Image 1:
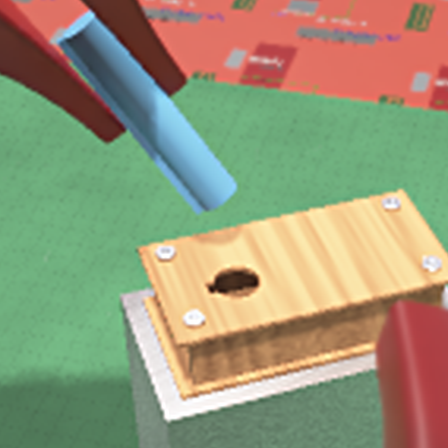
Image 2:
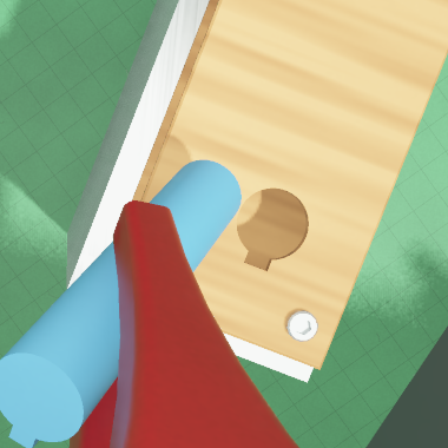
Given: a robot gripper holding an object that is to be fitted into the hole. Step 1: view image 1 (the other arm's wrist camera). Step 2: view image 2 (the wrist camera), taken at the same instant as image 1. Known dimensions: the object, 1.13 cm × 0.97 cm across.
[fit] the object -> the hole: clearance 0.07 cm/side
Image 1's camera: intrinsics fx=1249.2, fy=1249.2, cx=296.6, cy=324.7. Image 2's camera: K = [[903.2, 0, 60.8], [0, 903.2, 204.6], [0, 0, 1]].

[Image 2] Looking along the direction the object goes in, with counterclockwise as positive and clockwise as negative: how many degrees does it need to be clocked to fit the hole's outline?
2°
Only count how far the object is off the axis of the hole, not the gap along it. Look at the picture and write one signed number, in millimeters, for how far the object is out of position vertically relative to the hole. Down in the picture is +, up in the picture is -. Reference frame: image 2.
-5.3 mm
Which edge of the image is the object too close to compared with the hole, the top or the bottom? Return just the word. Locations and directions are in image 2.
top
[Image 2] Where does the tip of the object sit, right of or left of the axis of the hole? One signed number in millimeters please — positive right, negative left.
-12.5
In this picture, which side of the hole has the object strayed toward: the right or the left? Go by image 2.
It has strayed toward the left.
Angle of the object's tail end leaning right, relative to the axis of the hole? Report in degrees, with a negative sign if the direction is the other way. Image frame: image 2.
-26
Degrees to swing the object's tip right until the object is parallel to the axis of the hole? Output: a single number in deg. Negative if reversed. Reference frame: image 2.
-26
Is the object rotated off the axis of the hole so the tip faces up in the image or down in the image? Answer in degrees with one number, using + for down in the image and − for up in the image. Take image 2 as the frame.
-21
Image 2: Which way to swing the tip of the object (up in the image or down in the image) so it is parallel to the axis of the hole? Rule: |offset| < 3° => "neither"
Down
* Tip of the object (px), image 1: (219, 196)
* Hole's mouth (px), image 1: (236, 282)
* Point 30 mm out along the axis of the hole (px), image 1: (232, 175)
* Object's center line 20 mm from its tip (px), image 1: (166, 130)
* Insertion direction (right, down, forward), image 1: [0.00, 0.73, 0.68]
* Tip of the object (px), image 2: (206, 192)
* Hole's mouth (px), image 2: (272, 224)
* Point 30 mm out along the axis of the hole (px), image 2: (329, 241)
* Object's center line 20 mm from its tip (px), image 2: (153, 256)
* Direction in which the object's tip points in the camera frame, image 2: [0.45, -0.39, 0.80]
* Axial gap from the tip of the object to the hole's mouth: 14.9 mm
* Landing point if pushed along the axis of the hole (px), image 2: (191, 189)
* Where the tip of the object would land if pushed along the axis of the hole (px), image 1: (221, 246)
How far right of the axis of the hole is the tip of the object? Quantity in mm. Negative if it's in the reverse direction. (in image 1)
-3.1
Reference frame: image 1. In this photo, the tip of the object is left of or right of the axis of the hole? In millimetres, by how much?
3.1 mm left
